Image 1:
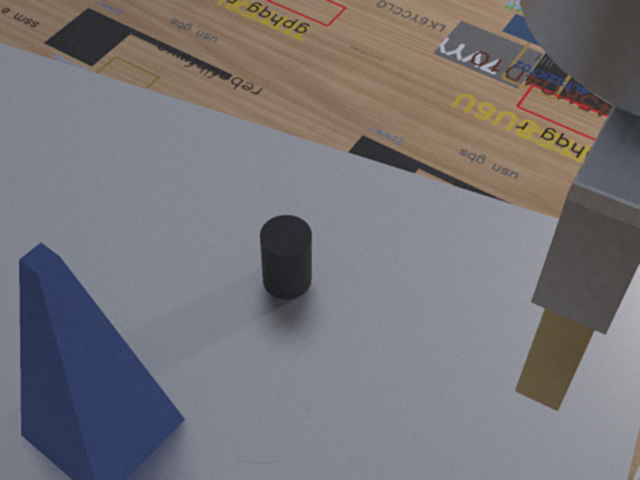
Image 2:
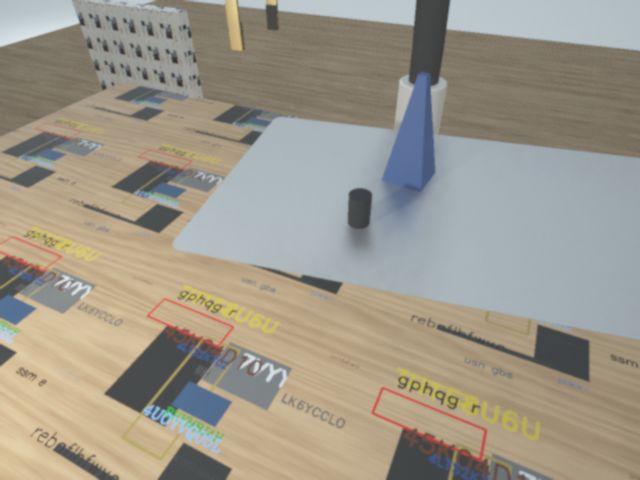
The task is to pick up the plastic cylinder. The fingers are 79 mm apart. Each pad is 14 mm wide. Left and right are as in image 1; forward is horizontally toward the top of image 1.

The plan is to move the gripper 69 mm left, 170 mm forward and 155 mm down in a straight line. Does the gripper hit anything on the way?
Yes
